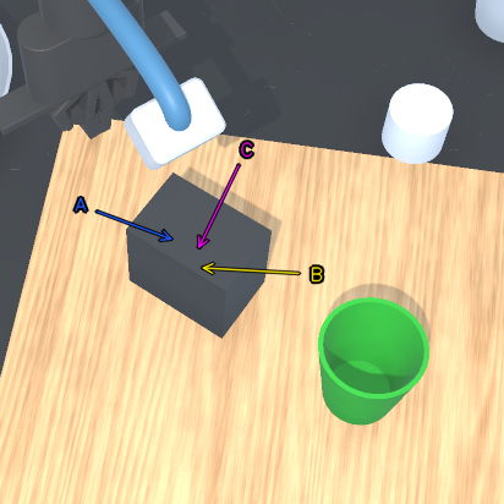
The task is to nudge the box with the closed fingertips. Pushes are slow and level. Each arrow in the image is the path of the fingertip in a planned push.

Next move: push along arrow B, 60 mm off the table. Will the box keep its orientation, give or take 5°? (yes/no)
no
